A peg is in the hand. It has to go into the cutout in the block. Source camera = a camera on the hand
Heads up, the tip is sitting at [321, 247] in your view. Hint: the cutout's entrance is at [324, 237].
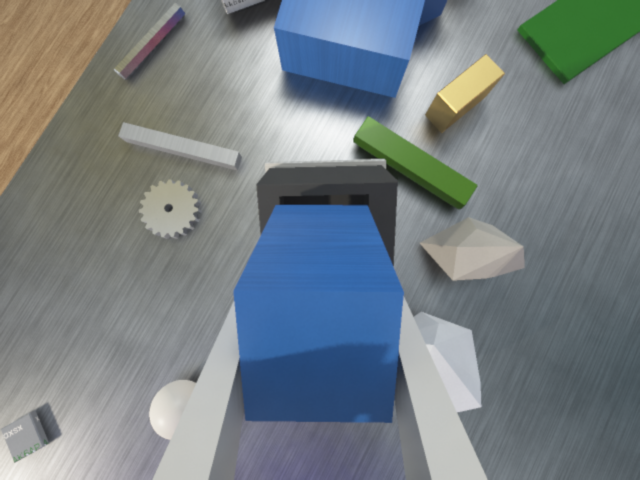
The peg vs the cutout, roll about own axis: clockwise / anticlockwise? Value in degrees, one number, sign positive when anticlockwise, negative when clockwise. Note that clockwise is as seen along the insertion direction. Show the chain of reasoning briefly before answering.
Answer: Across its tip, its midline runs from [277, 247] to [365, 248]
Matched to the cutout, that would run from [277, 248] to [365, 247]
So it's rolled about 1° clockwise
So: -1
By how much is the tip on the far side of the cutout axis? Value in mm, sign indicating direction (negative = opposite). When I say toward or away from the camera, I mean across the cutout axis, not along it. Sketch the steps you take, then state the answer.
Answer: Tip at [321, 247], cutout at [324, 237]
Gap along the axis ≈ 9.2 mm
Pushed straight in, it lands at [321, 240]
Its miss has a component of 3.3 px further from the camera
Scale that way ≈ 1.94 px/mm
Offset = 3.3 / 1.94 = 1.7 mm
So: +1.7
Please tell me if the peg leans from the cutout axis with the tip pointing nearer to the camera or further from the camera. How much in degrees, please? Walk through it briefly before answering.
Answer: If it were straight, the peg would be seen about 22° from end-on
It's seen about 22° from end-on
Its back end leans 22 - 22 = 0°
So: 0 degrees
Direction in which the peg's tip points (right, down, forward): [0.01, -0.35, 0.94]
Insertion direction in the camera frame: [0.00, -0.35, 0.94]
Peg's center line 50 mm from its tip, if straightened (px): [322, 302]
